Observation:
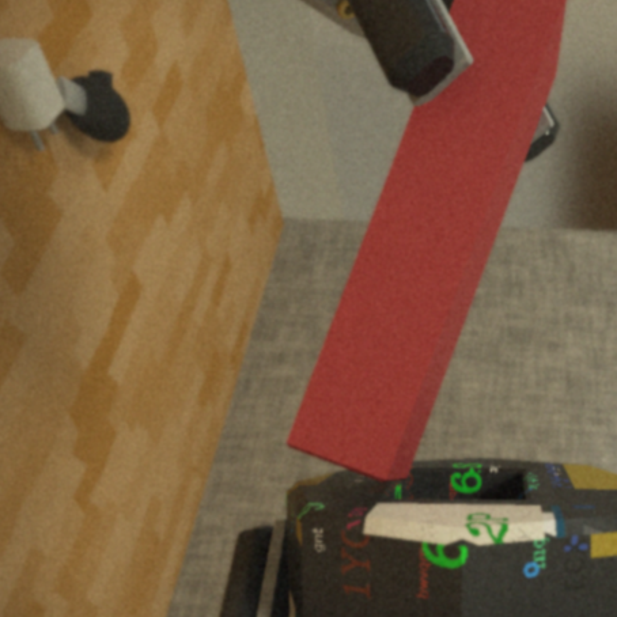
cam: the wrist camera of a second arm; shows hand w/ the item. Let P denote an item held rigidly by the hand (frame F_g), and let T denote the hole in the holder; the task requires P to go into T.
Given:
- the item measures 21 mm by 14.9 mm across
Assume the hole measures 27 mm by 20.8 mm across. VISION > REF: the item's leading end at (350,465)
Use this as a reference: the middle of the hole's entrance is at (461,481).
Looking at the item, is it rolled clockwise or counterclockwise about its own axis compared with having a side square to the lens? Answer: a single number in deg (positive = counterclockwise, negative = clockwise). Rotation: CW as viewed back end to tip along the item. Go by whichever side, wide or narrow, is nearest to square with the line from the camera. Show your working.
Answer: Across its tip, its midline runs from (309,449) to (392,481)
Square to the camera, that would run from (307,449) to (393,480)
So it's rolled about 12° clockwise
Answer: -12
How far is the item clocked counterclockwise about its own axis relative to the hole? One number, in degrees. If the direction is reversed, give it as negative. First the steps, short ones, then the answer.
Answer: Across its tip, its midline runs from (309,449) to (392,481)
Matched to the hole, that would run from (308,449) to (393,481)
So it's rolled about 1° clockwise
Answer: -1
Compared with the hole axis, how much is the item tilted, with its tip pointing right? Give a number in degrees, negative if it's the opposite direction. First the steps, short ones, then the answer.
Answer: Tip at (350,465)
50 mm back along its center line: (464,162)
If it were straight, that would be at (345,125)
The difference has a component of 118.0 px right
At about 6.67 px/mm, that's 118.0 / 6.67 = 17.7 mm
Its back end leans asin(17.7 / 50) = 21° that way, so its tip points left
Answer: -21
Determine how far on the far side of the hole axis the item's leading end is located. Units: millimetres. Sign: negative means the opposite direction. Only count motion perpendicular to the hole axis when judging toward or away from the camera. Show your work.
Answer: Tip at (350,465), hole at (461,481)
Gap along the axis ≈ 4.0 mm
Pushed straight in, it lands at (351,491)
Its miss has a component of 7.8 px towards the camera
Scale that way ≈ 1.18 px/mm
Offset = 7.8 / 1.18 = 6.6 mm
Answer: -6.6
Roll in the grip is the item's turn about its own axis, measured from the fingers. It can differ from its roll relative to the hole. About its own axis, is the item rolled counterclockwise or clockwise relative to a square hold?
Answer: counterclockwise
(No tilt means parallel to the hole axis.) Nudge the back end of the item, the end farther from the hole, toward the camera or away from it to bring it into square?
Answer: Toward the camera
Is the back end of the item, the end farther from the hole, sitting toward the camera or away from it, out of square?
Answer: Away from it
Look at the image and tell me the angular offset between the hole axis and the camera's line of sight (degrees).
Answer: 80°
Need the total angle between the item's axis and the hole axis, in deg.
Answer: 22°
